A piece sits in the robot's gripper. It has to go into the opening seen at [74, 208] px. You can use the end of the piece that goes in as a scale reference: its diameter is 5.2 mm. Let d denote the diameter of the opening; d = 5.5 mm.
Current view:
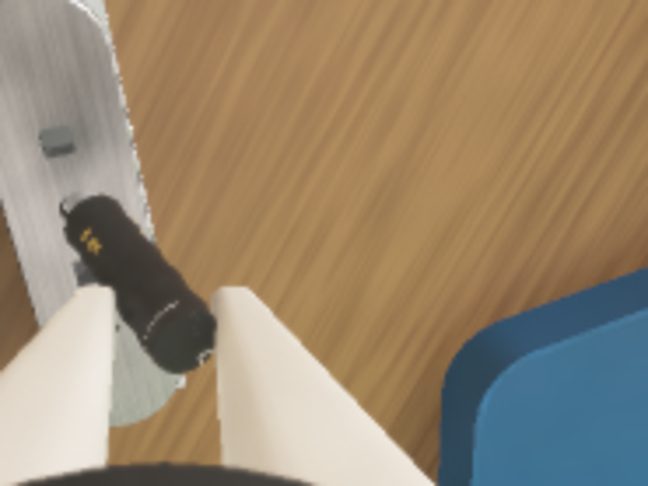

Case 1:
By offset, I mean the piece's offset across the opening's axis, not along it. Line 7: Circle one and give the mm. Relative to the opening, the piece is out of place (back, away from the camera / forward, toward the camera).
Forward, toward the camera, 5.8 mm
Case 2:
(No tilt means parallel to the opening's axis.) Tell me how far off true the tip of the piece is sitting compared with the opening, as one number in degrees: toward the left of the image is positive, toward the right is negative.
14.2°
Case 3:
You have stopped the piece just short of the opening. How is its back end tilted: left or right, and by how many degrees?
Right, 14.2°
